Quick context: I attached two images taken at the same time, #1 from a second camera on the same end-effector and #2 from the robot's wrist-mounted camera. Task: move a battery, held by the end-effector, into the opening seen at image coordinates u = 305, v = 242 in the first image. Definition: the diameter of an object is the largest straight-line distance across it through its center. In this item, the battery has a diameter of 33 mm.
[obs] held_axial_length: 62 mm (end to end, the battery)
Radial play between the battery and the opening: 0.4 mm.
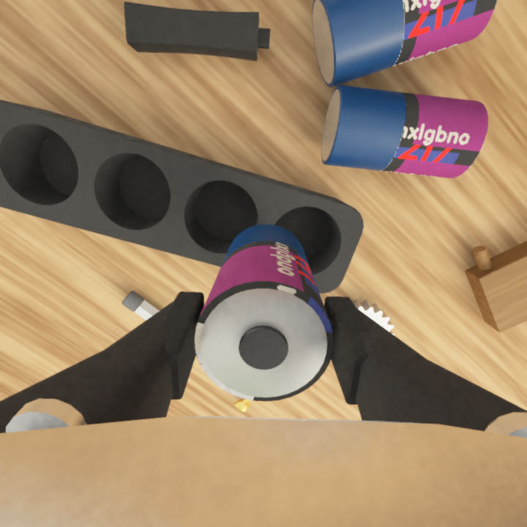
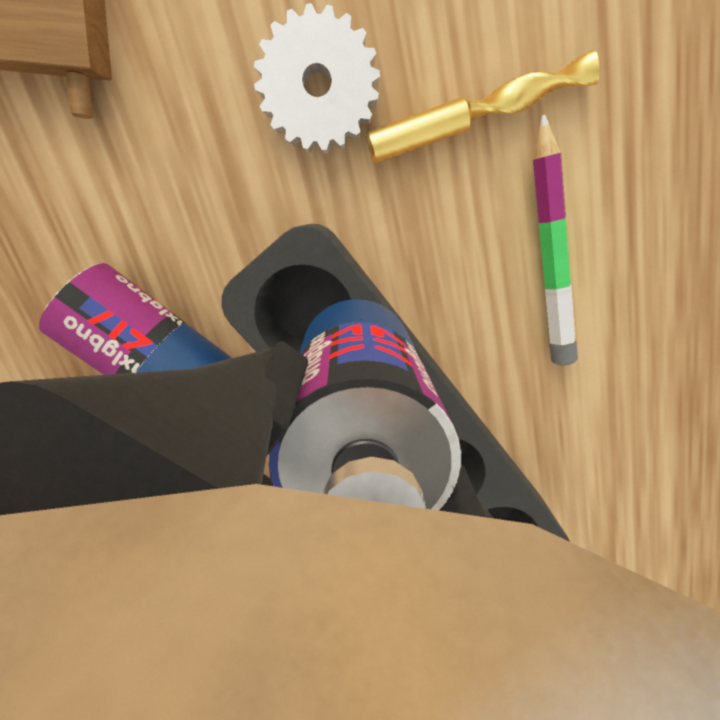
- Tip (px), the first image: (265, 262)
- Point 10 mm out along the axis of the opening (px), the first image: (308, 248)
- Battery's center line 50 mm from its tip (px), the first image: (264, 322)
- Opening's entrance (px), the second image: (304, 315)
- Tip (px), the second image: (356, 352)
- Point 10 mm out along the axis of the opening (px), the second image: (300, 322)
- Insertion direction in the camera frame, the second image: [0.00, -0.33, 0.95]
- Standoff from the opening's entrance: 18 mm
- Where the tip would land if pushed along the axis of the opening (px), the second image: (356, 336)
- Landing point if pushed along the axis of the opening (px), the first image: (265, 250)
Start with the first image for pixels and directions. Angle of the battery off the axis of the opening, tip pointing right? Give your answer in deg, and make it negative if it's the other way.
1
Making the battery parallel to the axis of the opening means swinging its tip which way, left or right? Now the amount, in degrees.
Left, 1°
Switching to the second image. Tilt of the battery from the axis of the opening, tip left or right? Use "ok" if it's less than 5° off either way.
ok
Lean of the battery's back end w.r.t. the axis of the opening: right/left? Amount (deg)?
Right, 1°
